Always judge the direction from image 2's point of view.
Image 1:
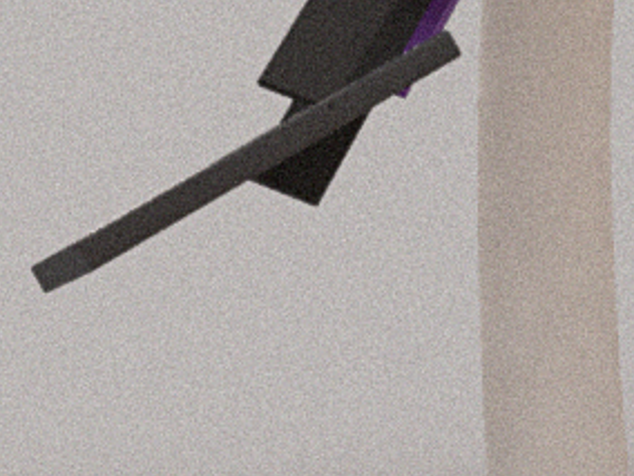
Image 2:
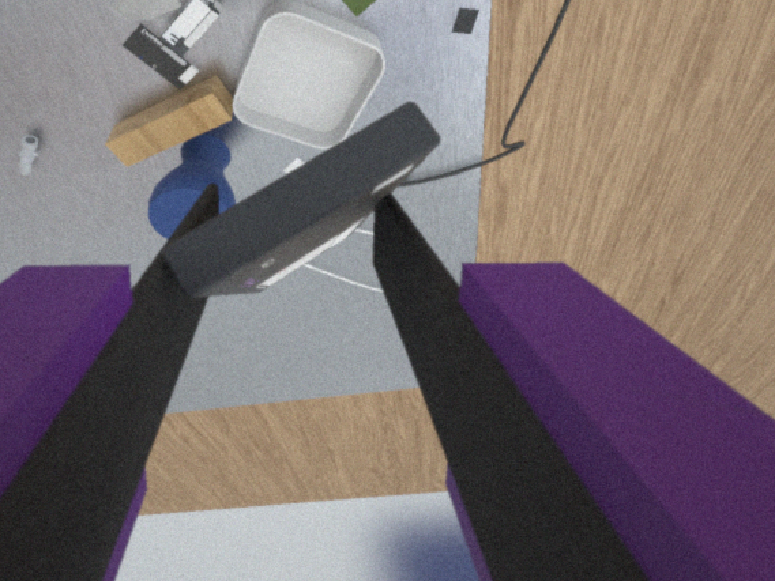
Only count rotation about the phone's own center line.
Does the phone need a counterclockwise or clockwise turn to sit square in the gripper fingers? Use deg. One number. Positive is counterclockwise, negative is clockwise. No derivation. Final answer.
-32
